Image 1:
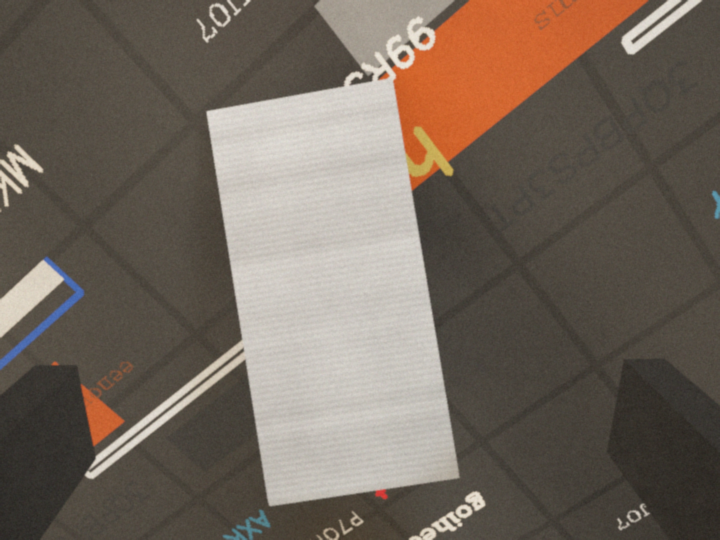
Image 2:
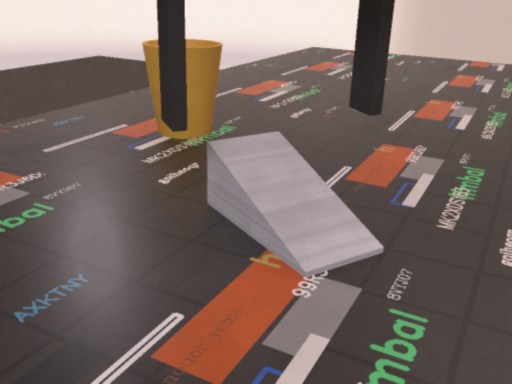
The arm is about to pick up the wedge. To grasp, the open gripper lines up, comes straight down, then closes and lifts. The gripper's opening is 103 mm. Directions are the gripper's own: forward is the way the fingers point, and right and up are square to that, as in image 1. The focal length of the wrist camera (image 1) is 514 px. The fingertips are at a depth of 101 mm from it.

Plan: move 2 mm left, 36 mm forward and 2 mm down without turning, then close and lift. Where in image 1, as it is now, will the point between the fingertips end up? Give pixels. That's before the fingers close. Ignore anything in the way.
[344, 335]

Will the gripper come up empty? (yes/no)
no
